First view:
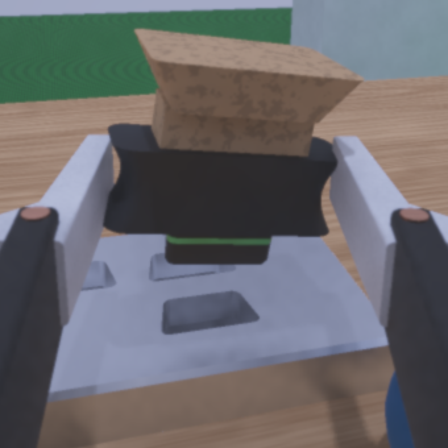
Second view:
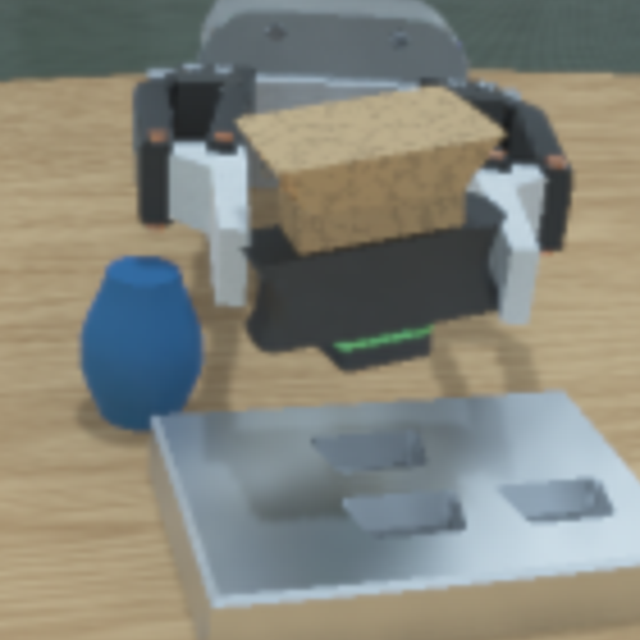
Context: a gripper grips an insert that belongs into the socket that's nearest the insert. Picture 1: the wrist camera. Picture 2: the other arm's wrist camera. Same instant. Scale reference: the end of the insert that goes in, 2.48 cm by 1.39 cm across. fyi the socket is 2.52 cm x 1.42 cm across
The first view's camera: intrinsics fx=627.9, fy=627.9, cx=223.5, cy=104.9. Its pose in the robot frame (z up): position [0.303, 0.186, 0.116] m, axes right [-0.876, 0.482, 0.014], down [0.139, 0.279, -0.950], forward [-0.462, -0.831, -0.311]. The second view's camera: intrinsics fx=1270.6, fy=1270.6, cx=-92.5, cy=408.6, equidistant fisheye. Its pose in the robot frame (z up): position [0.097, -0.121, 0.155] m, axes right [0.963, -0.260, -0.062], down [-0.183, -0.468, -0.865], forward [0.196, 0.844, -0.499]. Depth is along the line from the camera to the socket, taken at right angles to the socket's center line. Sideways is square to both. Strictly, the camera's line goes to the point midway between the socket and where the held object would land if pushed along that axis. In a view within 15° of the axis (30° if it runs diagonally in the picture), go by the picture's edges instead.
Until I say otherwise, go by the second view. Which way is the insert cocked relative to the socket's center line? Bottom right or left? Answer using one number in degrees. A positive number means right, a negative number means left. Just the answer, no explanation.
+8
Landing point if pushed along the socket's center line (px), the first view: (210, 324)
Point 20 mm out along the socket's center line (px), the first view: (207, 242)
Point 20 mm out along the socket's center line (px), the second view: (384, 367)
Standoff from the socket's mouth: 21.1 mm
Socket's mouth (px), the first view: (206, 310)
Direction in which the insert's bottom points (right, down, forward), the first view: [-0.15, 0.95, 0.27]

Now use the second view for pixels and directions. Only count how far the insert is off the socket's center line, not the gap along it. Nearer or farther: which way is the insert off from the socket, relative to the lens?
Farther

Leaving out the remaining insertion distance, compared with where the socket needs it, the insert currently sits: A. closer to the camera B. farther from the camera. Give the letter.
B
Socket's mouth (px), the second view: (373, 451)
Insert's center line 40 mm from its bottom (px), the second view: (369, 167)
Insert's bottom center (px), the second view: (377, 349)
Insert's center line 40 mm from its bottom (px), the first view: (237, 90)

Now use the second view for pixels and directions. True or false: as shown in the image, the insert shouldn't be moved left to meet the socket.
True

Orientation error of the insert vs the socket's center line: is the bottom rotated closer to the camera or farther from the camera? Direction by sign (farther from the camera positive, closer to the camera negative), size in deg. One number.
+3

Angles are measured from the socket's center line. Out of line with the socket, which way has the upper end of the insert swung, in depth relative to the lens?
Toward the lens
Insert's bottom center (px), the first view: (211, 250)
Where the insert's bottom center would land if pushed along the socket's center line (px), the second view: (366, 437)
